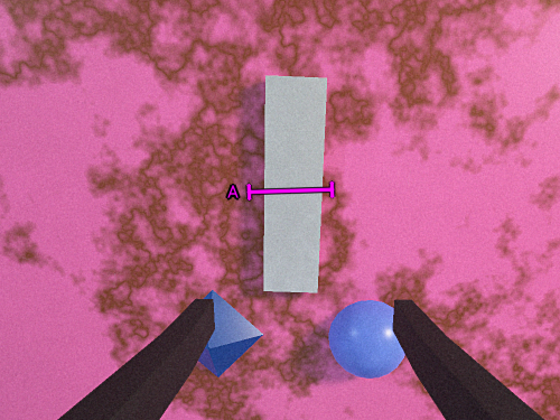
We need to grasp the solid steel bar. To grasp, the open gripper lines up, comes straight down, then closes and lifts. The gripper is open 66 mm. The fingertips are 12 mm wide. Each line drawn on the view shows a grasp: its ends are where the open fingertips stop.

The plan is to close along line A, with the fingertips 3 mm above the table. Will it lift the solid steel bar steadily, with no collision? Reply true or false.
true
